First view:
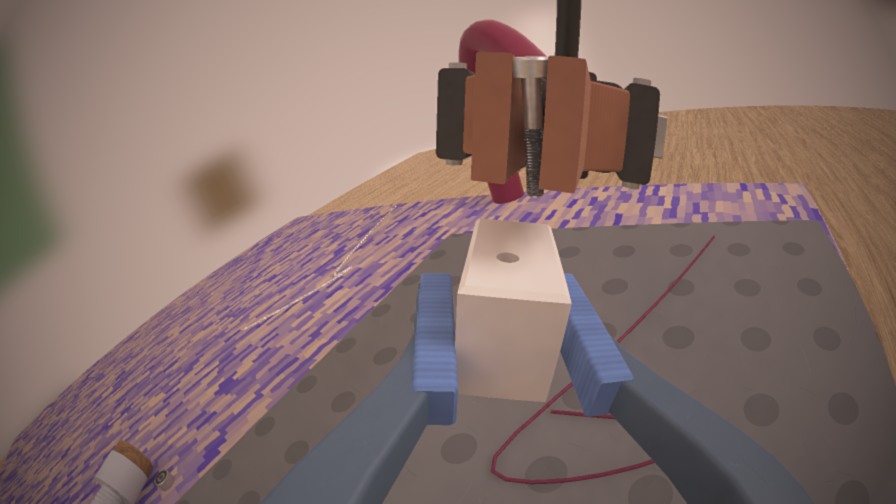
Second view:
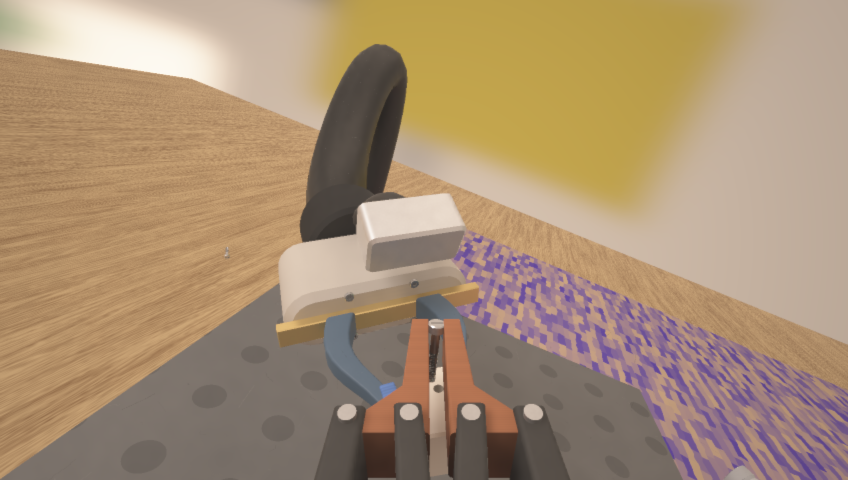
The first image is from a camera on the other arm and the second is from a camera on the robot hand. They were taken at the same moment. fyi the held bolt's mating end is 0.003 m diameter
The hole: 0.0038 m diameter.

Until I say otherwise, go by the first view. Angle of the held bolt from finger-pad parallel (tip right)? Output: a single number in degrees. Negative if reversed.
+5
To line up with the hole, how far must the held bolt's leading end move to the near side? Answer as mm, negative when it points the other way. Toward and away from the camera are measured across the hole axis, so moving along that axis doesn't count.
+4.7
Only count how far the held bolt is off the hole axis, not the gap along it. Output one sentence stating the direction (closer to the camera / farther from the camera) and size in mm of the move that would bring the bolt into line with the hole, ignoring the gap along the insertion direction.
Move it 4.7 mm closer to the camera.
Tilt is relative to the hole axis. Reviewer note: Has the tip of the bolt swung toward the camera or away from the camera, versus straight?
The tip has swung 9° away from the camera.
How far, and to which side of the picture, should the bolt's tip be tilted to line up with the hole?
6° to the left
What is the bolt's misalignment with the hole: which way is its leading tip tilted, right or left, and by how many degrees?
Right, 6 degrees
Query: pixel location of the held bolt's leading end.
(535, 194)
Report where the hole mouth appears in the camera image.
(507, 257)
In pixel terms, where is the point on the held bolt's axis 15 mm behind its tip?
(532, 102)
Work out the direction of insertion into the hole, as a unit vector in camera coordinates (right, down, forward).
[-0.02, 0.90, 0.44]
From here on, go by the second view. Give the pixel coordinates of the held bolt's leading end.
(430, 380)
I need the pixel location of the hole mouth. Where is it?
(438, 388)
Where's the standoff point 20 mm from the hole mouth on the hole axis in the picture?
(439, 346)
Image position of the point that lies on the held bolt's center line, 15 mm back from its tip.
(435, 341)
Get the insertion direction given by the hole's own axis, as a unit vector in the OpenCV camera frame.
[0.00, 0.89, 0.46]
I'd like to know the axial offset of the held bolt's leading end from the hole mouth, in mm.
9.6
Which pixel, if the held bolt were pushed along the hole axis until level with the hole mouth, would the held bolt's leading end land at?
(430, 400)
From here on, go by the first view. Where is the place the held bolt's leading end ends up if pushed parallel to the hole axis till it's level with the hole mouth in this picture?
(529, 248)
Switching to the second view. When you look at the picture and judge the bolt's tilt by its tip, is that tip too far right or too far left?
The tip is too far left.
